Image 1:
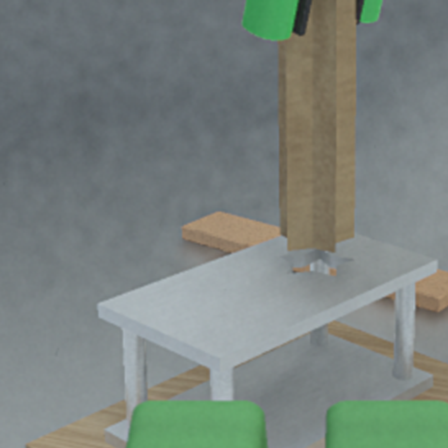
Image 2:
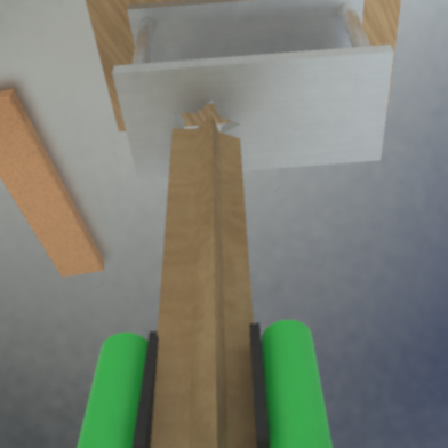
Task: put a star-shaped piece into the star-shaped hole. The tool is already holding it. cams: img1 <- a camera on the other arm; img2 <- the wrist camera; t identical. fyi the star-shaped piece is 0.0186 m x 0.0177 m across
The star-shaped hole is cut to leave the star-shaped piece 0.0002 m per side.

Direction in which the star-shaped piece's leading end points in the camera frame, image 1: [-0.01, 0.96, 0.28]
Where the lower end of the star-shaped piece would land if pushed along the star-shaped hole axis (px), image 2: (204, 126)
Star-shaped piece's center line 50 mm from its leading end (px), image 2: (203, 326)
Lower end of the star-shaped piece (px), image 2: (204, 141)
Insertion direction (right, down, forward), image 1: [-0.01, 0.96, 0.28]
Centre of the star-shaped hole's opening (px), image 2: (204, 126)
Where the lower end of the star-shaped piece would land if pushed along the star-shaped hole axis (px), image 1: (315, 262)
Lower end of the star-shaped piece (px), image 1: (315, 240)

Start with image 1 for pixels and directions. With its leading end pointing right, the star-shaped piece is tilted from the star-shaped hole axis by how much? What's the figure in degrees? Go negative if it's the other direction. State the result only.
0

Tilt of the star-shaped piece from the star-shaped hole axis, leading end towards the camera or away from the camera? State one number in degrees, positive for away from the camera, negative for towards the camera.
0
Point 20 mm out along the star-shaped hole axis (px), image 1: (315, 185)
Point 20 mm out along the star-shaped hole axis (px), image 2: (203, 182)
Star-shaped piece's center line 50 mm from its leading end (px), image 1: (315, 39)
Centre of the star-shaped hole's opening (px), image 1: (315, 262)
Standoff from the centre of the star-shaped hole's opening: 6 mm
